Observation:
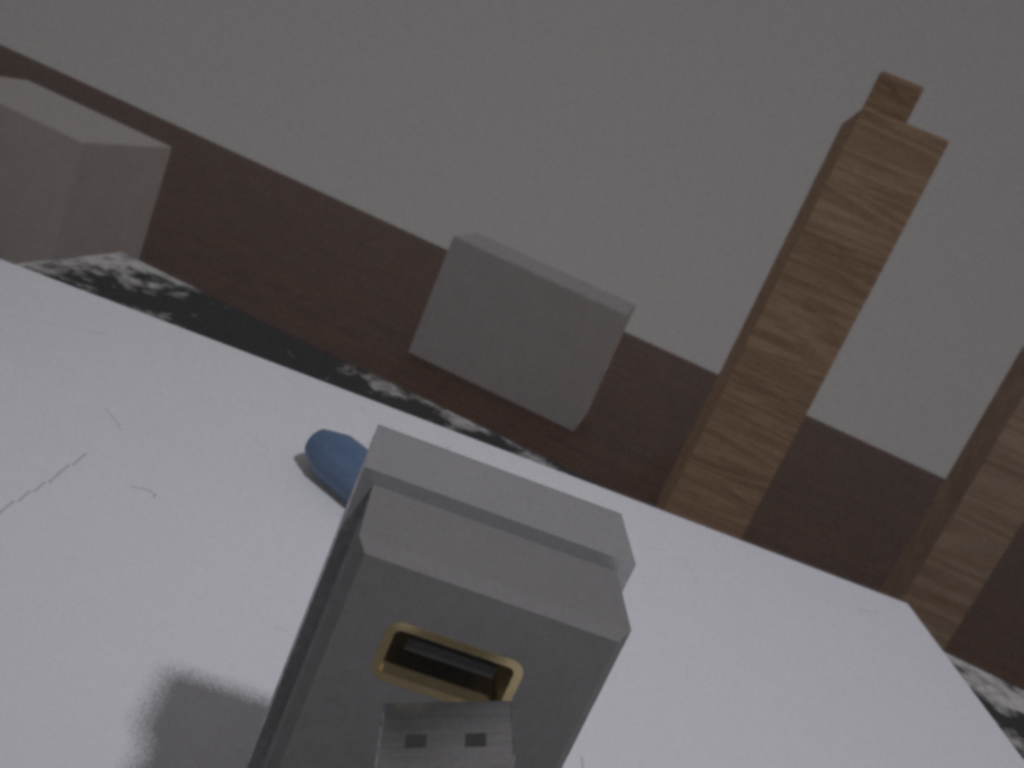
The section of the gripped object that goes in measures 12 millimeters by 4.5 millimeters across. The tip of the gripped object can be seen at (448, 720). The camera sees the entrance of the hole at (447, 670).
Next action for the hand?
Turn the gripped object 22° clockwise, as seen from its back end. Shift the gripped object 1.0 mm closer to the camera. Then slide it straight in.
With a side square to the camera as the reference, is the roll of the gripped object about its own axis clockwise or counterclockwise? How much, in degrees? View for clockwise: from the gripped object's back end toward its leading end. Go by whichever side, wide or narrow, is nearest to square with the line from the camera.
Counterclockwise, 3°
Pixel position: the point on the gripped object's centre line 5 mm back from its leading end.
(446, 756)
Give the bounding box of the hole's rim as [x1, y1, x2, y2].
[378, 628, 515, 710]
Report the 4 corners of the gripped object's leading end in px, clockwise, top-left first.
(383, 701), (511, 699), (511, 738), (385, 741)
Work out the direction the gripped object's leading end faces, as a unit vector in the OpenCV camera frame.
[-0.03, -0.32, 0.95]
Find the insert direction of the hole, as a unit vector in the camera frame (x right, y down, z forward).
[-0.02, -0.31, 0.95]
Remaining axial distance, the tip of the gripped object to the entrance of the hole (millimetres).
6.5 mm
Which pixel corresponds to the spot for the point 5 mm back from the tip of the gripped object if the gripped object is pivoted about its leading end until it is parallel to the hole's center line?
(445, 755)
